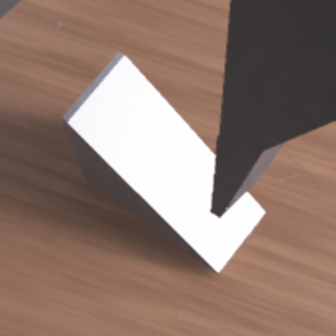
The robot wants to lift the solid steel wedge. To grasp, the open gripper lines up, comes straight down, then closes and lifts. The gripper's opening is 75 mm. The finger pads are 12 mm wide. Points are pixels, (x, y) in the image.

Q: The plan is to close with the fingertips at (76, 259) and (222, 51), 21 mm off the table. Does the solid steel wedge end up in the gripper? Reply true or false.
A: true
